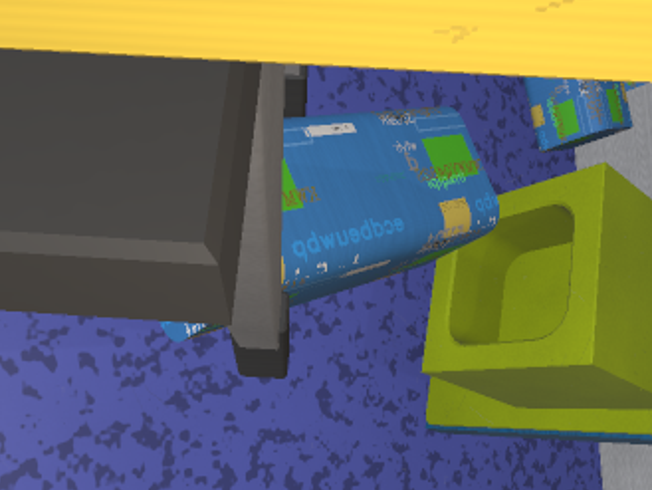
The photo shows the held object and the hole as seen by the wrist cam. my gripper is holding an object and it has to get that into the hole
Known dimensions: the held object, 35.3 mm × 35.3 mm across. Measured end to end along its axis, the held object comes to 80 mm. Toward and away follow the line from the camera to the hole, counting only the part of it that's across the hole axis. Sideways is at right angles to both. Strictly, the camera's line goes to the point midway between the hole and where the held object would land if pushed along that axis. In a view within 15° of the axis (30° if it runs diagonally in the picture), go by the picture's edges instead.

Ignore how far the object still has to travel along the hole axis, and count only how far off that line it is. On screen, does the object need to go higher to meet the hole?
No
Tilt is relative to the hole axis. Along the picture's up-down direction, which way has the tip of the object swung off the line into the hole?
Upward
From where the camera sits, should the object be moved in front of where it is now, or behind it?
in front
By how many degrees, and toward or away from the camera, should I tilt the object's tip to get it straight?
20 degrees, toward the camera.
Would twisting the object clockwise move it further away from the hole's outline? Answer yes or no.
No
